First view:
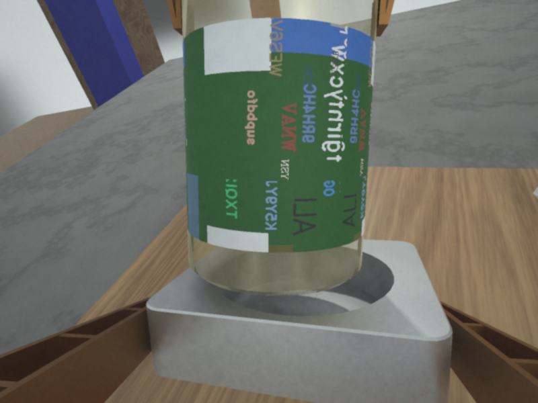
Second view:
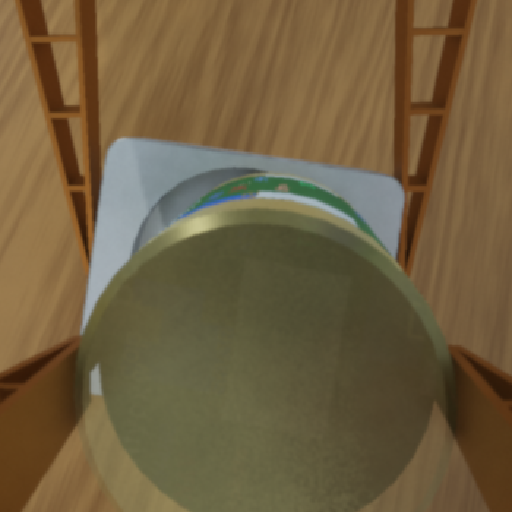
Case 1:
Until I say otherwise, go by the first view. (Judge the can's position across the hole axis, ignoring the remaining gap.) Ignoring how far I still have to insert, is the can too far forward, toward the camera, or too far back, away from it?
It's too far back.
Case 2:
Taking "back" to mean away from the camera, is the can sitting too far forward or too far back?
too far back
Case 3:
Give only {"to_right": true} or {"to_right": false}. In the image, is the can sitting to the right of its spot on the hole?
{"to_right": false}
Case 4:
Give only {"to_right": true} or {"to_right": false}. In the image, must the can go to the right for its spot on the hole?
{"to_right": true}
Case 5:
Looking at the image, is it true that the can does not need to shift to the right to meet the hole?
No
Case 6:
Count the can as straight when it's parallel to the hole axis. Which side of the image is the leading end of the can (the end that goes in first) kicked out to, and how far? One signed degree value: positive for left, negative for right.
3°
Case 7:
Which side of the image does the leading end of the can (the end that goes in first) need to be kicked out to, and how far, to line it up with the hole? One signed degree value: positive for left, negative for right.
-3°
